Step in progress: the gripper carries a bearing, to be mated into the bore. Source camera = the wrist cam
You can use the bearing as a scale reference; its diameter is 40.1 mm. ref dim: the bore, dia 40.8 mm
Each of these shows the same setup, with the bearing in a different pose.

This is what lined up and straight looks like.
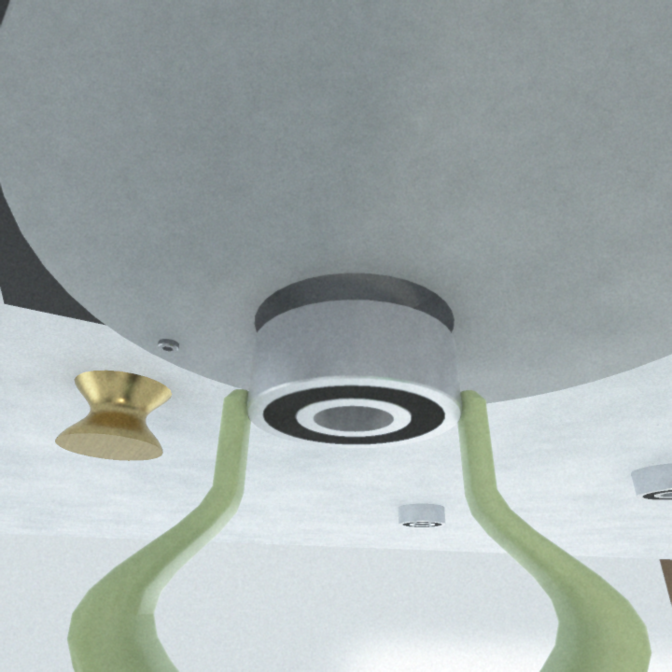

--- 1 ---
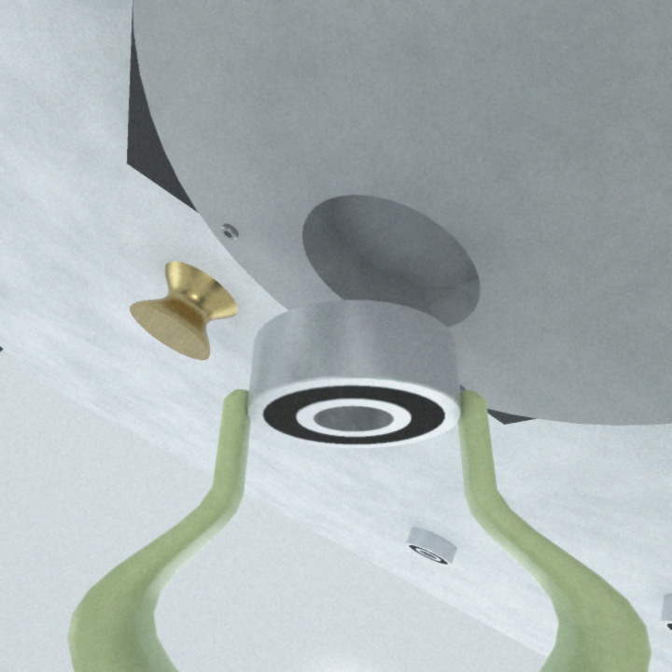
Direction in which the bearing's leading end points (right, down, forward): [0.02, -0.89, 0.46]
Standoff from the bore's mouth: 19.9 mm

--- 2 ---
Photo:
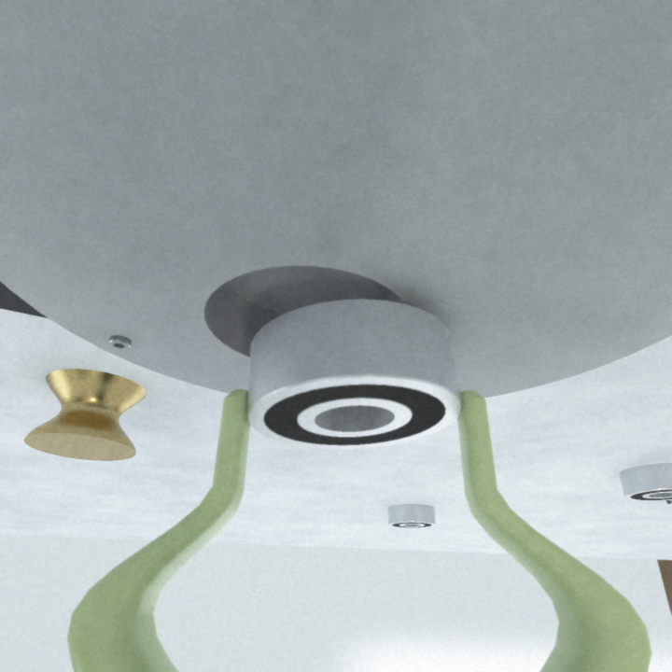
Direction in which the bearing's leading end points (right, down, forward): [-0.04, -0.88, 0.47]
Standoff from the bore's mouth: 4.2 mm

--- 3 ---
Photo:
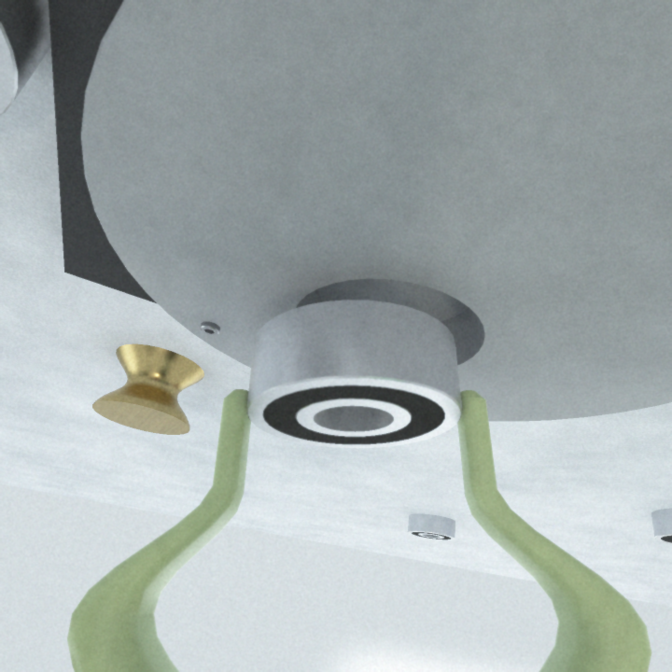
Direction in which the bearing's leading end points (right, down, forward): [0.02, -0.89, 0.46]
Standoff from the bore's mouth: 7.5 mm

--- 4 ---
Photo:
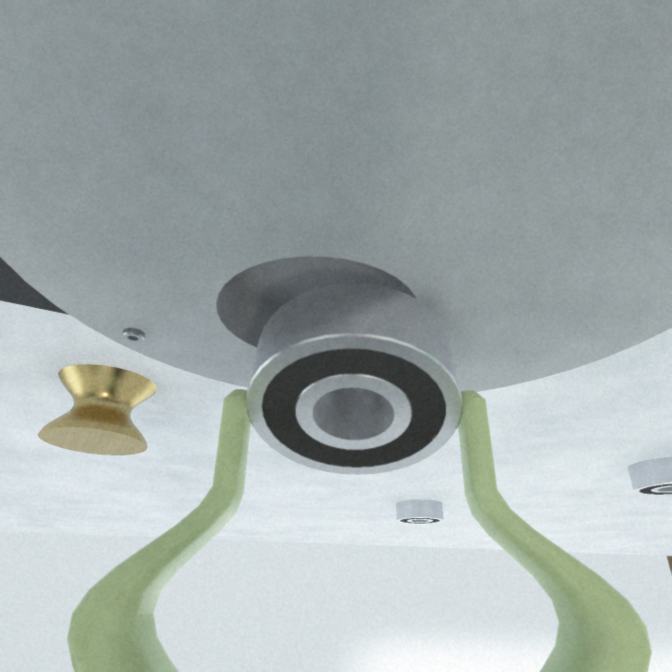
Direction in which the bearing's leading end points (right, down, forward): [0.05, -0.67, 0.74]
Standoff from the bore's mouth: 7.2 mm

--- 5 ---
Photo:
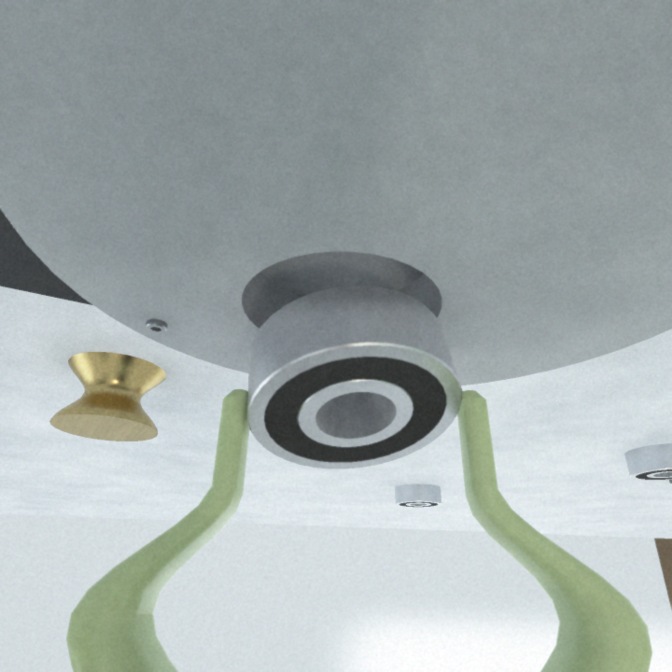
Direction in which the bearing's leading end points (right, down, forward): [-0.09, -0.73, 0.68]
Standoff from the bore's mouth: 9.2 mm

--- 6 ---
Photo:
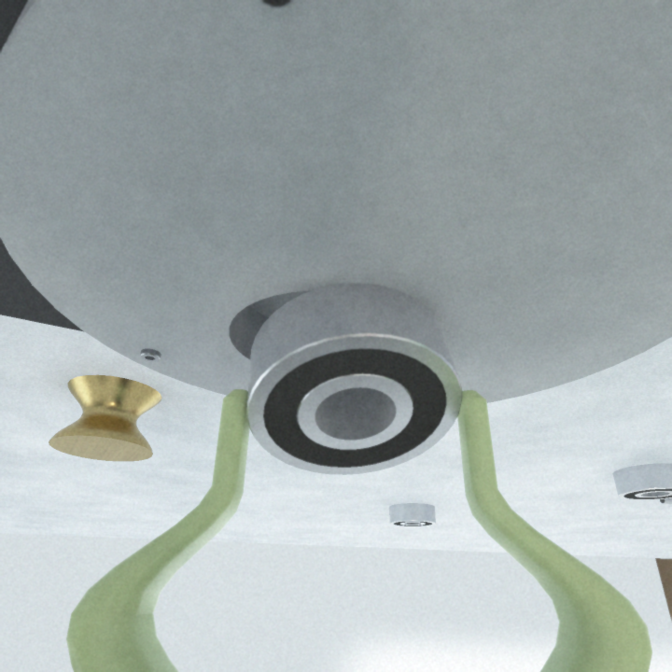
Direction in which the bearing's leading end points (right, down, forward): [-0.08, -0.67, 0.74]
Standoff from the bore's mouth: 7.3 mm

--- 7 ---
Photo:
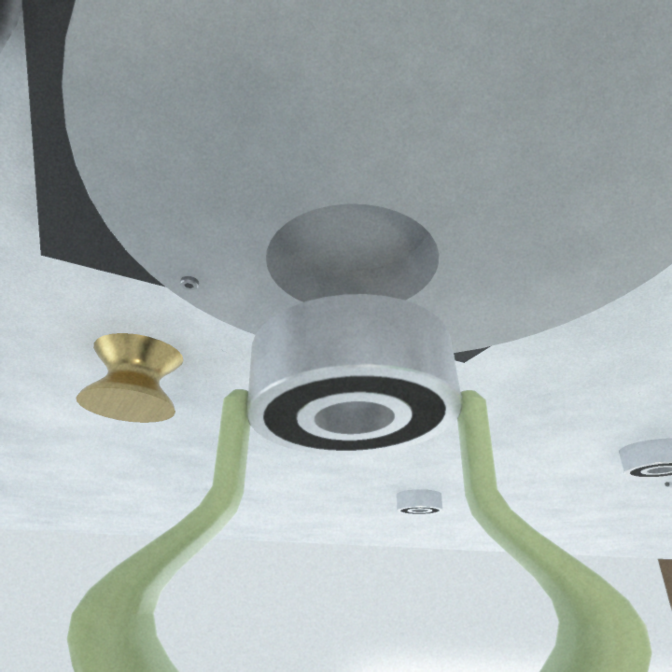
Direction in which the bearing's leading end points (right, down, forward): [-0.03, -0.84, 0.54]
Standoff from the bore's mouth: 26.4 mm
